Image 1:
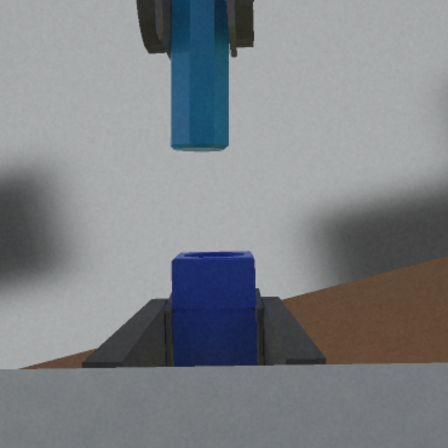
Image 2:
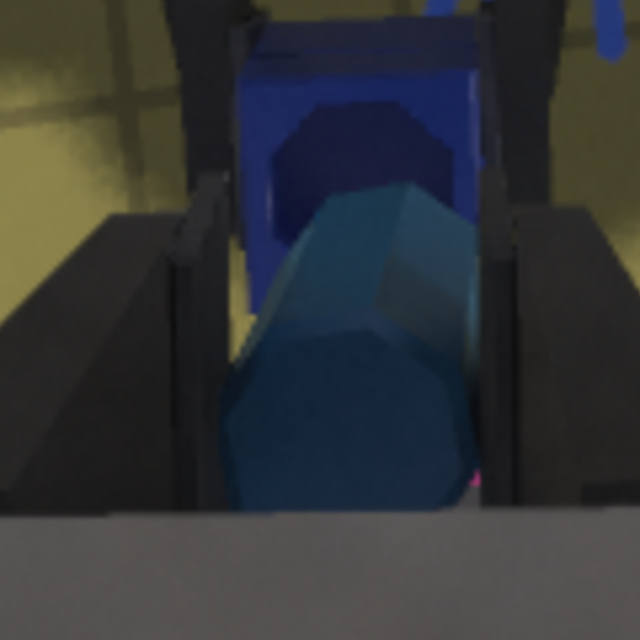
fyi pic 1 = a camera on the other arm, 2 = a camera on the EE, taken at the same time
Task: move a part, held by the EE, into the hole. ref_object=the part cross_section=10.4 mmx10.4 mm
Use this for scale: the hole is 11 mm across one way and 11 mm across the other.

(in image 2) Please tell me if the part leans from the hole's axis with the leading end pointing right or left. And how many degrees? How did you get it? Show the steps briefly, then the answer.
Leading end at (388, 285)
20 mm back along its center line: (357, 395)
If it were straight, that would be at (371, 404)
The difference has a component of 13.2 px left
At about 23.0 px/mm, that's 13.2 / 23.0 = 0.6 mm
Its rear end leans asin(0.6 / 20) = 2° that way, so its leading end points right
Final answer: 2° right
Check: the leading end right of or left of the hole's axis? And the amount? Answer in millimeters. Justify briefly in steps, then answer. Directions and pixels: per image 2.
Leading end at (388, 285), hole at (361, 194)
Gap along the axis ≈ 19.4 mm
Pushed straight in, it lands at (401, 201)
Its miss has a component of 39.8 px right
Scale that way ≈ 16.73 px/mm
Offset = 39.8 / 16.73 = 2.4 mm
Final answer: 2.4 mm right
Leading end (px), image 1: (199, 149)
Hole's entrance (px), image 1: (214, 254)
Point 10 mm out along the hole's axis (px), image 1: (212, 200)
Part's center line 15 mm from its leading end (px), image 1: (199, 68)
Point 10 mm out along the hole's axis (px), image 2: (352, 234)
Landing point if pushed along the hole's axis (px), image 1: (201, 254)
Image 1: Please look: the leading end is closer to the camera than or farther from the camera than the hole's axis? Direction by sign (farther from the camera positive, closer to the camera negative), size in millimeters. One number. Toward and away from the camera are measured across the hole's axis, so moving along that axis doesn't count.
0.6
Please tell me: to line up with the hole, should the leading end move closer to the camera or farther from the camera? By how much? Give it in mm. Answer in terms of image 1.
0.6 mm closer
